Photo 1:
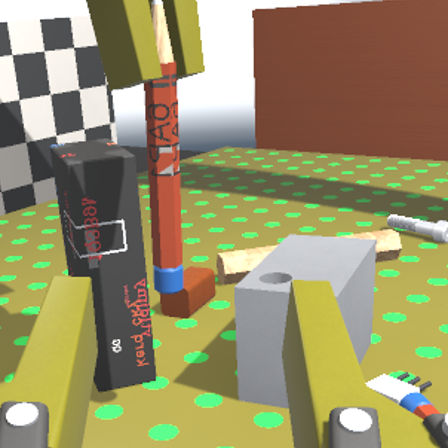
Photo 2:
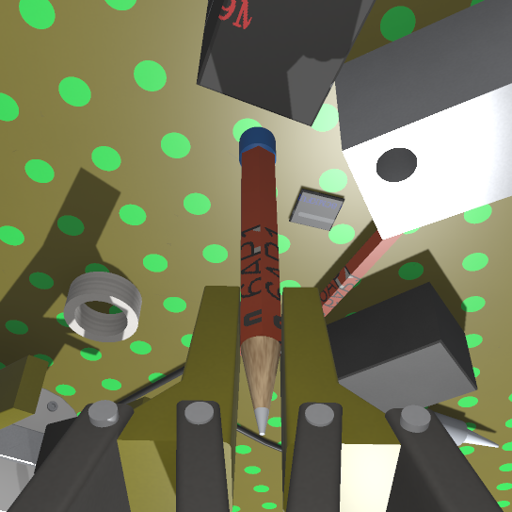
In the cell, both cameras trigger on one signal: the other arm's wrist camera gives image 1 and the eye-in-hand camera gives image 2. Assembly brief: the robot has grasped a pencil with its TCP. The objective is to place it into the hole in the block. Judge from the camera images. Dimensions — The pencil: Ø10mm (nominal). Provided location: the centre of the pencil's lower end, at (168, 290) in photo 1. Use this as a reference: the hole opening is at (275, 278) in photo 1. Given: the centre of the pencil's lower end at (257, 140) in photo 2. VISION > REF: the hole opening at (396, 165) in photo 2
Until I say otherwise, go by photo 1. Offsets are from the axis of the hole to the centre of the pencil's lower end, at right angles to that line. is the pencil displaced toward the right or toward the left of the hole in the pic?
toward the left

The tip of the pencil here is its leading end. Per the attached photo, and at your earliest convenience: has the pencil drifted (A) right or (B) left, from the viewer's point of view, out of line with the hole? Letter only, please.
B

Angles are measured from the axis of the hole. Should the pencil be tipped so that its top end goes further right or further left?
left

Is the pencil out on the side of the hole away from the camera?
No
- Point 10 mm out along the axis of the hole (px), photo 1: (275, 251)
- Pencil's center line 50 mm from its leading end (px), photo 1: (162, 139)
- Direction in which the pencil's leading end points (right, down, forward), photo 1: [0.03, 0.90, 0.44]
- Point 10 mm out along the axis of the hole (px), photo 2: (400, 186)
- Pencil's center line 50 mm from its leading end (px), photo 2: (259, 272)
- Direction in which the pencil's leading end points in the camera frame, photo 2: [-0.01, -0.80, 0.59]
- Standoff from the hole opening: 4 mm
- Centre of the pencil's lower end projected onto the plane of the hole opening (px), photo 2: (257, 131)
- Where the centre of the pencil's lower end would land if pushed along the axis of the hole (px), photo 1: (169, 302)

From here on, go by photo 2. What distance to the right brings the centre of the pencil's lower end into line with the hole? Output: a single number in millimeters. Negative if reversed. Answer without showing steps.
+39
